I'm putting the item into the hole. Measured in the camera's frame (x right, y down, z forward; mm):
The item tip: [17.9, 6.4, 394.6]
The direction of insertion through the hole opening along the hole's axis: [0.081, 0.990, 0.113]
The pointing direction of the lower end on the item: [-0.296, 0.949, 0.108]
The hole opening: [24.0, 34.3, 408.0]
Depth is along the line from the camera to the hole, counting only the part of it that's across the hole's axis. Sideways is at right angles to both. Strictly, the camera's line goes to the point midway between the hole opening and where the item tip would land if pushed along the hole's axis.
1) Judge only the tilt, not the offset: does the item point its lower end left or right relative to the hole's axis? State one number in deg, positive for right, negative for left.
-22
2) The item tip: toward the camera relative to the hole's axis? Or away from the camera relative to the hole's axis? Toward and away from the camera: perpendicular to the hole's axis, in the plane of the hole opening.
Toward
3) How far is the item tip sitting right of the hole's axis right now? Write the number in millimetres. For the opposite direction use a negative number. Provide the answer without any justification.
-3.3
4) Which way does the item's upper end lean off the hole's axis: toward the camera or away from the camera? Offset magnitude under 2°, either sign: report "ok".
ok
